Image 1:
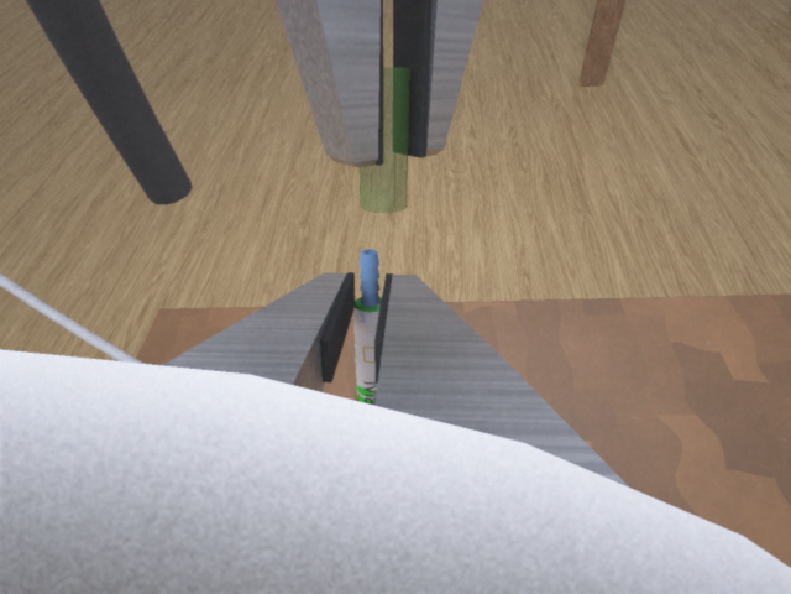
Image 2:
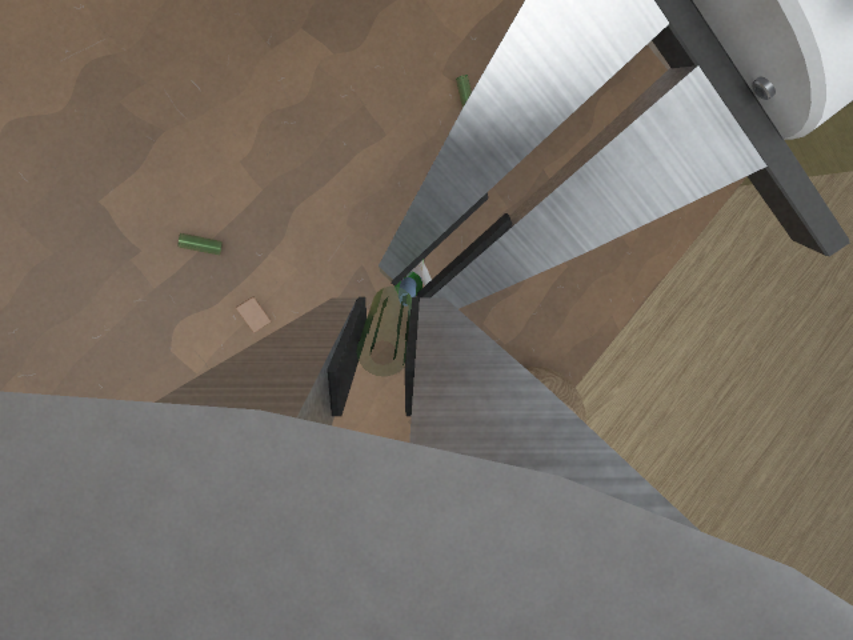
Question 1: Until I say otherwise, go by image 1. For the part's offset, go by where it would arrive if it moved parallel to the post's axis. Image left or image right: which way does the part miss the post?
Image right

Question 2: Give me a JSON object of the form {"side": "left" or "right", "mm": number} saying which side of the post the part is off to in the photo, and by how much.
{"side": "right", "mm": 3}
